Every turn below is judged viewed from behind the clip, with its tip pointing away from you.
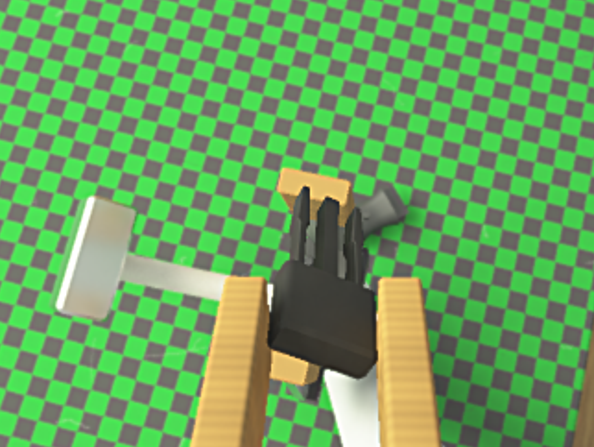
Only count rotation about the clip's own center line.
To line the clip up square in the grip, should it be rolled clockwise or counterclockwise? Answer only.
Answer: counterclockwise
